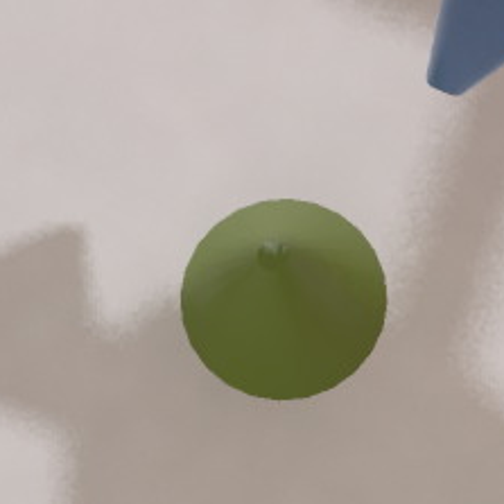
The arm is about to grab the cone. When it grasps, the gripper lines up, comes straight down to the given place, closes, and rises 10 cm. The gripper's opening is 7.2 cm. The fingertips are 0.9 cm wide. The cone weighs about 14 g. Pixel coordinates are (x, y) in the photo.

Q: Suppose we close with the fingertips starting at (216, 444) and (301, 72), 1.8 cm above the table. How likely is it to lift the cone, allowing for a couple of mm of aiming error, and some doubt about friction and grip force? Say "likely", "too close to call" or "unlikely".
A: too close to call
